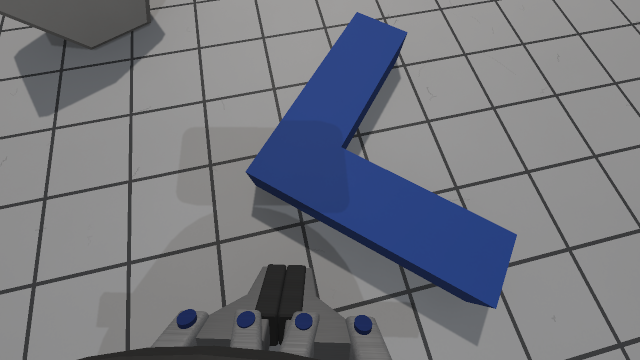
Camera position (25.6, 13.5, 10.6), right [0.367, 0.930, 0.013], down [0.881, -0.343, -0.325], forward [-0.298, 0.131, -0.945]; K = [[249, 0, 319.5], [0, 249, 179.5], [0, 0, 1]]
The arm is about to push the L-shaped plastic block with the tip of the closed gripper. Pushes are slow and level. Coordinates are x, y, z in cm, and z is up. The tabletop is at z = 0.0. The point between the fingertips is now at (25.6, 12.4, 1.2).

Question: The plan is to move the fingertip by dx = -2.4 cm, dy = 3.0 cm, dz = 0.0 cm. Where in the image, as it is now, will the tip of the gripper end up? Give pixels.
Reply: (339, 187)

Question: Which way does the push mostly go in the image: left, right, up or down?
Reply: up

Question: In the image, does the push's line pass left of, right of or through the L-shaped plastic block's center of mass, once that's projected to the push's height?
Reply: Through it

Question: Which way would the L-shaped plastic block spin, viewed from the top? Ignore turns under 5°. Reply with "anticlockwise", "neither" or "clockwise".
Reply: neither

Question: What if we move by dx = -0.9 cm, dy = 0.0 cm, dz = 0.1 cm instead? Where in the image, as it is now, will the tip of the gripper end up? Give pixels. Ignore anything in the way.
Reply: (279, 253)
